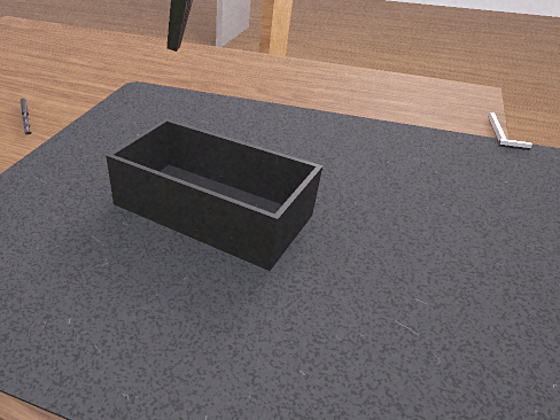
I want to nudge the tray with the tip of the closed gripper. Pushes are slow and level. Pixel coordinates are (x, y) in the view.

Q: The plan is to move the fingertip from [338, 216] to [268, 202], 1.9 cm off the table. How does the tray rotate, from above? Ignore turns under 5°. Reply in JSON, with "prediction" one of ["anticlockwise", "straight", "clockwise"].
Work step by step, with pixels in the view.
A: In the view, it goes mostly left.
The center of mass is at [211, 192].
The push's line passes through the center of mass.
Pushing left, through the center of mass, slides it with almost no turn.
Answer: {"prediction": "straight"}
